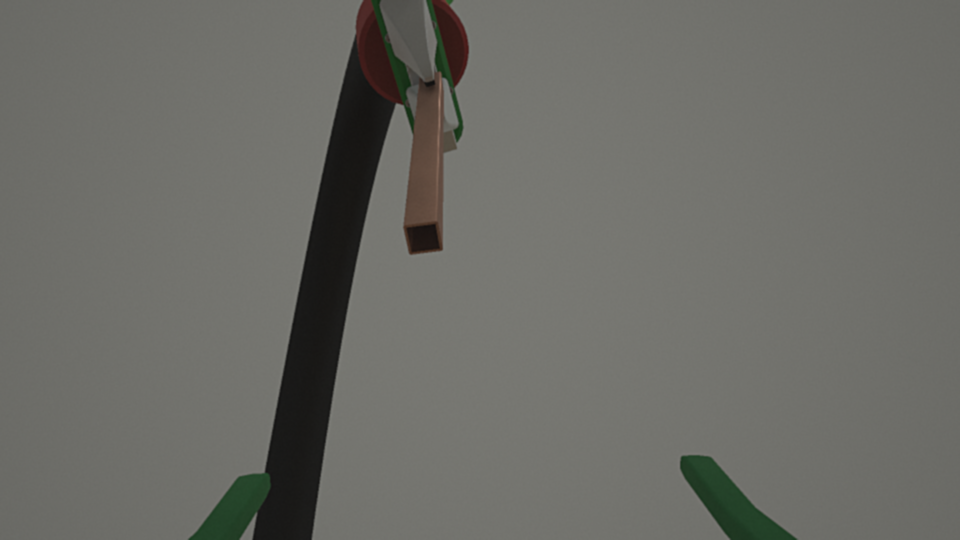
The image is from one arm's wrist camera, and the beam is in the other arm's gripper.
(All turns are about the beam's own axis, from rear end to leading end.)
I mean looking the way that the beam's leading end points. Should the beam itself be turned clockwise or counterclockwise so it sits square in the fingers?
Clockwise
